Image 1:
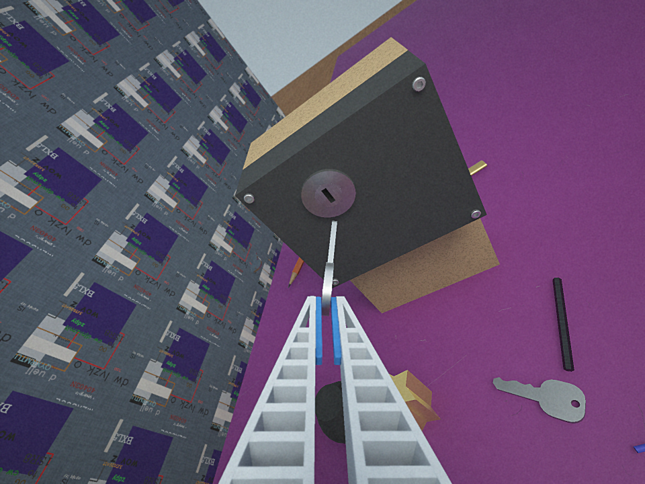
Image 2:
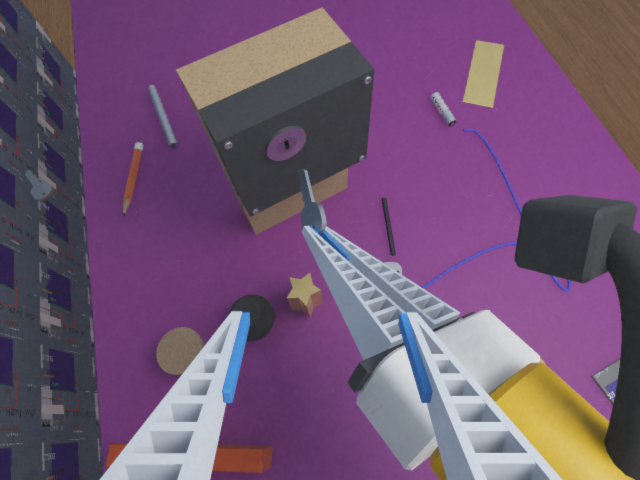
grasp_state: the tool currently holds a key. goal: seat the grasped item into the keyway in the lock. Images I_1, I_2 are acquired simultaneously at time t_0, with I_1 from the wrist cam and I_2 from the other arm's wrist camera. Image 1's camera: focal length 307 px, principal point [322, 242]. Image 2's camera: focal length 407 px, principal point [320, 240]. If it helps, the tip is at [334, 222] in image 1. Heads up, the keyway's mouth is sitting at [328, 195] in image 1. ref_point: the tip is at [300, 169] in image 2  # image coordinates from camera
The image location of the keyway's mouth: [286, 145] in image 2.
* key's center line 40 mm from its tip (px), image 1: [326, 298]
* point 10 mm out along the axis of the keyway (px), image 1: [329, 206]
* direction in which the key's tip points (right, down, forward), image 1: [0.11, -0.84, 0.54]
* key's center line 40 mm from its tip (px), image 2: [314, 226]
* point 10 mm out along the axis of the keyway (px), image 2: [293, 155]
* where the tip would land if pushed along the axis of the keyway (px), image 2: [287, 148]
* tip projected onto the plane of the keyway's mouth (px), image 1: [332, 200]

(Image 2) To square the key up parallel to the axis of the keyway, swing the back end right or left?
right

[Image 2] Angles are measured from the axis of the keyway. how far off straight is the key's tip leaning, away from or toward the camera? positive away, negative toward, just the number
-5°

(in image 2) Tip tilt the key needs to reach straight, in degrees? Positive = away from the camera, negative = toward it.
+5°

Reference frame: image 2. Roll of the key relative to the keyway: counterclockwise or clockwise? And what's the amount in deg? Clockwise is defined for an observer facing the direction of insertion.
clockwise, 36°

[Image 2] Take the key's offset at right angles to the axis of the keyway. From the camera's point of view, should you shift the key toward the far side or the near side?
The near side

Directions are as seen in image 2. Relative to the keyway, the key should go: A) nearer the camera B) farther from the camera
A

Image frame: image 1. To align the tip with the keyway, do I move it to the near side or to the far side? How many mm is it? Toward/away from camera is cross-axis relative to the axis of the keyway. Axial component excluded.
near side, 3.3 mm

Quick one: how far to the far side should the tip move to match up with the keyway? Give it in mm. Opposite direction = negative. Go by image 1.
-3.3
